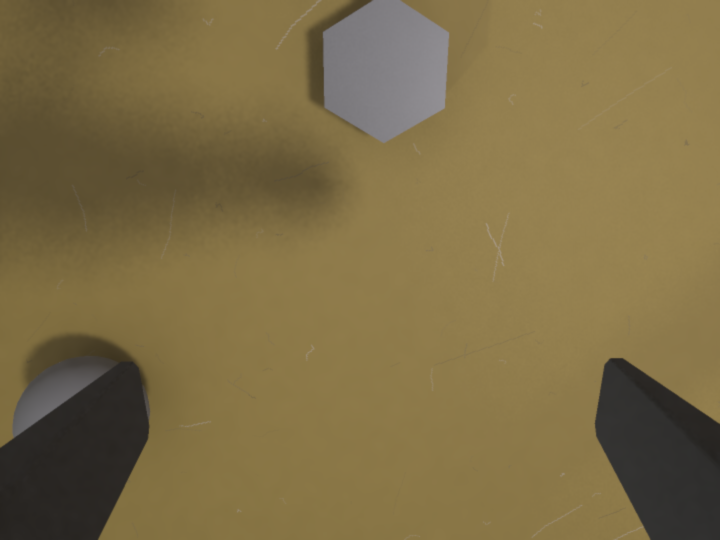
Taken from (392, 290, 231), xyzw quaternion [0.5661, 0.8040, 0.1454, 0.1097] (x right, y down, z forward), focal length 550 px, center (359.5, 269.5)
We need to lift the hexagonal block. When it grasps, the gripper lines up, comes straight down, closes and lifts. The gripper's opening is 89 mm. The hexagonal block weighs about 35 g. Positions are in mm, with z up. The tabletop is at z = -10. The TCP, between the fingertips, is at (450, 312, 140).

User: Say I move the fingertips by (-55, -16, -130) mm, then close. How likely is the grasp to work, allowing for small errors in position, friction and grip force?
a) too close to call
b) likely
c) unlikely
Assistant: a

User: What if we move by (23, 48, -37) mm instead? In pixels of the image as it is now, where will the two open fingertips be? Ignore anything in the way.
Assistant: (344, 434) and (660, 433)

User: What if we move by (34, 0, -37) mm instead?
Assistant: (170, 417) and (487, 416)
